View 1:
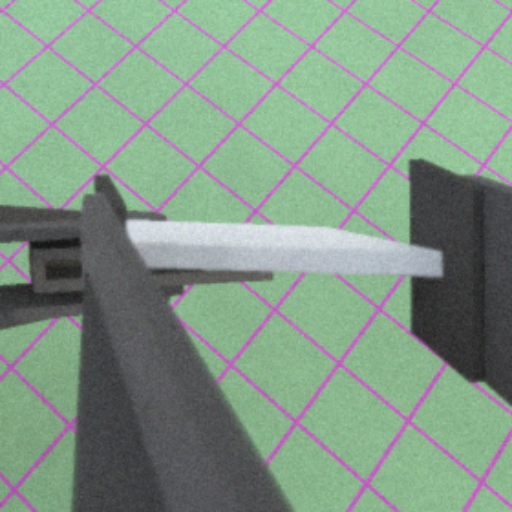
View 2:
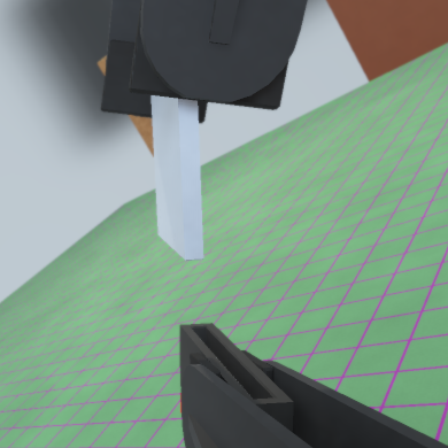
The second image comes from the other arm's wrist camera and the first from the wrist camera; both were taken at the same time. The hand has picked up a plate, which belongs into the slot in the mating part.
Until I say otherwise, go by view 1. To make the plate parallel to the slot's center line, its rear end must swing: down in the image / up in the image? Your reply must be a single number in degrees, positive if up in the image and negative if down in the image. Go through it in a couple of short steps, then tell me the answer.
Leading end at (205, 232)
30 mm back along its center line: (268, 253)
If it were straight, that would be at (259, 260)
The difference has a component of 7.3 px up in the image
At about 7.89 px/mm, that's 7.3 / 7.89 = 0.9 mm
Its rear end leans asin(0.9 / 30) = 2° that way, so its leading end points down in the image
=> -2

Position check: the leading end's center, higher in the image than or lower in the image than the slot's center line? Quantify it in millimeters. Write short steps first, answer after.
Leading end at (205, 232), slot at (153, 265)
Gap along the axis ≈ 22.0 mm
Pushed straight in, it lands at (177, 217)
Its miss has a component of 47.5 px up in the image
Scale that way ≈ 5.49 px/mm
Offset = 47.5 / 5.49 = 8.7 mm
=> 8.7 mm higher

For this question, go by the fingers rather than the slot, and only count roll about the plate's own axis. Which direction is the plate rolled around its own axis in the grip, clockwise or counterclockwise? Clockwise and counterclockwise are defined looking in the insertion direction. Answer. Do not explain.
Clockwise

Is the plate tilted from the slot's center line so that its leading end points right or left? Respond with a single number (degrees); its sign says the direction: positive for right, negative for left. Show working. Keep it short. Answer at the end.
Leading end at (205, 232)
30 mm back along its center line: (268, 253)
If it were straight, that would be at (259, 260)
The difference has a component of 9.2 px right
At about 7.72 px/mm, that's 9.2 / 7.72 = 1.2 mm
Its rear end leans asin(1.2 / 30) = 2° that way, so its leading end points left
=> -2

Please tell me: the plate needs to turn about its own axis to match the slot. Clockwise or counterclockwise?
Counterclockwise

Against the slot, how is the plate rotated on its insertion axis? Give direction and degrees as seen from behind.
Clockwise 5°
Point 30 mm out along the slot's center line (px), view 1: (188, 296)
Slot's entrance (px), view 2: (226, 356)
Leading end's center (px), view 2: (177, 245)
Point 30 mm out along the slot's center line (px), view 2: (227, 205)
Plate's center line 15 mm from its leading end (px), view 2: (173, 169)
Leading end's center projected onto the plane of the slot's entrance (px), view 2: (177, 349)
